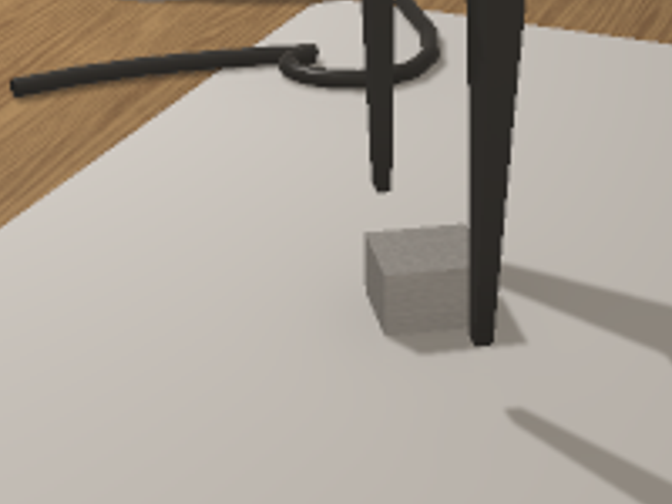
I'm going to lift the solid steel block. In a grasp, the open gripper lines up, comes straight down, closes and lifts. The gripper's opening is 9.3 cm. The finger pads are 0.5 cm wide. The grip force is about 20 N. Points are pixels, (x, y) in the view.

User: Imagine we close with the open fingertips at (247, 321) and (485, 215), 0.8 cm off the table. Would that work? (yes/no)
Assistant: no
